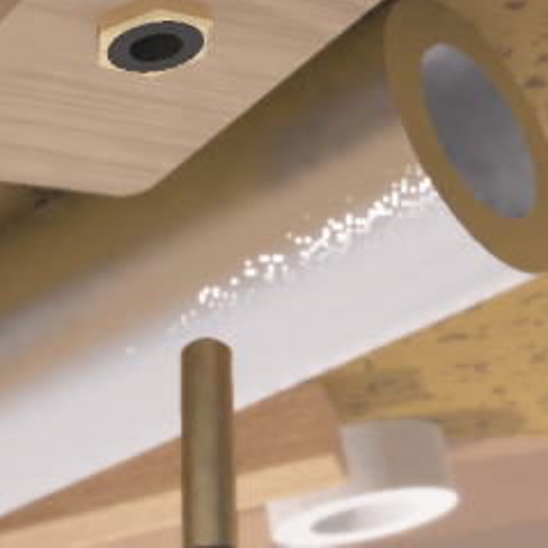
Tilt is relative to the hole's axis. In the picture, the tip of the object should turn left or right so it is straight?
left
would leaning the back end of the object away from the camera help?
yes
